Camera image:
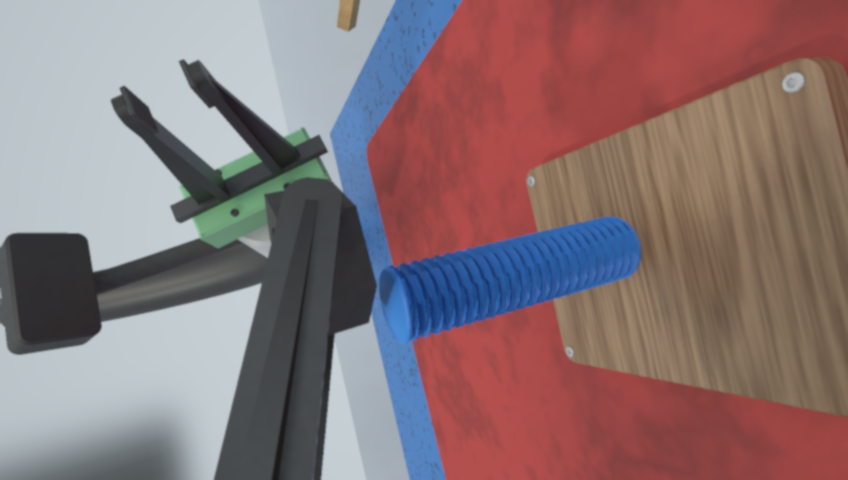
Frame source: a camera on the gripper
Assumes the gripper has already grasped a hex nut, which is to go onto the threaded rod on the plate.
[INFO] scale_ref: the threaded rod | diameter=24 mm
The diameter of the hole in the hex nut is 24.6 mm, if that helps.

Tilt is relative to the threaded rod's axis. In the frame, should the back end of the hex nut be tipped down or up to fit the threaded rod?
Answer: up
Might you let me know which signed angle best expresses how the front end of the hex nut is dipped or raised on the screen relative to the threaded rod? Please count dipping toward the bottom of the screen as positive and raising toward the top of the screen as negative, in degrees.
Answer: -2°
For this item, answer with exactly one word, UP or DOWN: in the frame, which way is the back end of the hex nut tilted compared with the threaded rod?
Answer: DOWN
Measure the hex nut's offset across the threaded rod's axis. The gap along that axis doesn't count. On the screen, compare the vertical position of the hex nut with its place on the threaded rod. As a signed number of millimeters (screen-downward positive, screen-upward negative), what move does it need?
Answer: +18.5 mm
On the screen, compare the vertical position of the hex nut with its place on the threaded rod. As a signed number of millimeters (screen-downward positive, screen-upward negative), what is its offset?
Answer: -18.5 mm
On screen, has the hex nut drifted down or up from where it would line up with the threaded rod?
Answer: Up
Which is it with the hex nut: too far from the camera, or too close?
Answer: Too far from the camera, 5.5 mm.
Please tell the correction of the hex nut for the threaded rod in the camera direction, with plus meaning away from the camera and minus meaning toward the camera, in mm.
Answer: -5.5 mm
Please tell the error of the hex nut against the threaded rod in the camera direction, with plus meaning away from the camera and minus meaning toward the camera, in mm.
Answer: +5.5 mm
